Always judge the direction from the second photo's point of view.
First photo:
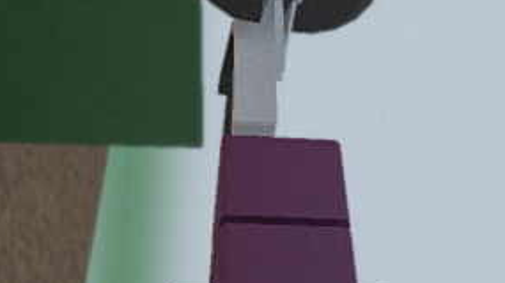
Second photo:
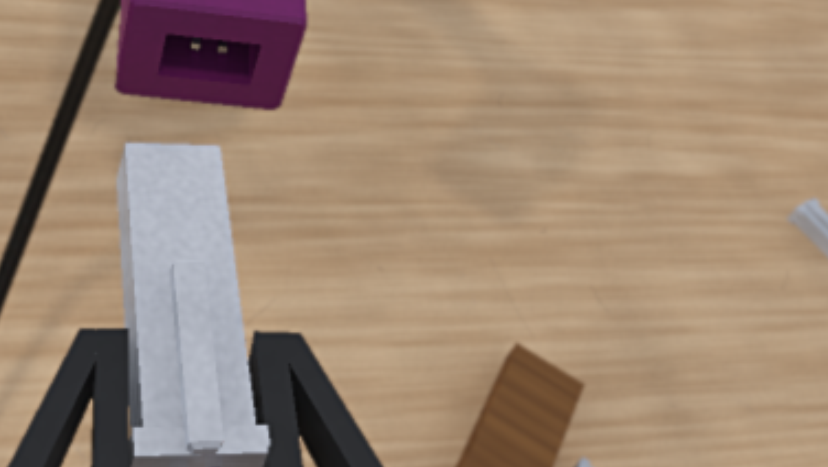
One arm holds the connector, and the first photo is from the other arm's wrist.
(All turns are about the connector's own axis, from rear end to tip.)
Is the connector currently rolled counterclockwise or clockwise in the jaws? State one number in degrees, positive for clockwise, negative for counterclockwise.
+4
